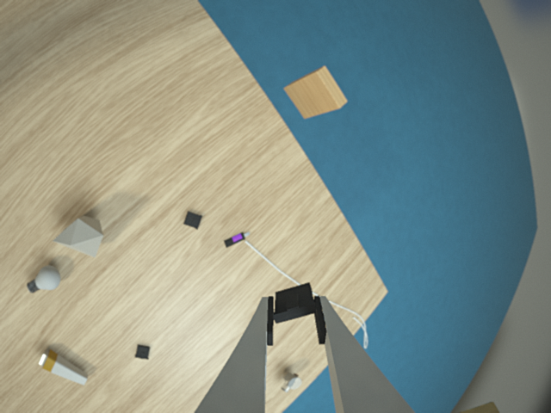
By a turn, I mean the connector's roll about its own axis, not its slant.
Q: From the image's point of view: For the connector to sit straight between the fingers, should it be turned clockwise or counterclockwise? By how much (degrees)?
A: clockwise, 19°
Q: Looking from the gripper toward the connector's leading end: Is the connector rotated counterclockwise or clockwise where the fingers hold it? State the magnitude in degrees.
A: counterclockwise, 19°
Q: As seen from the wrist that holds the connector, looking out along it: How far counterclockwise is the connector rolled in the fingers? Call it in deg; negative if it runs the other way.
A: 19
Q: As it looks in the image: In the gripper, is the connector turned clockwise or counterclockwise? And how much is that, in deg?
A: counterclockwise, 19°
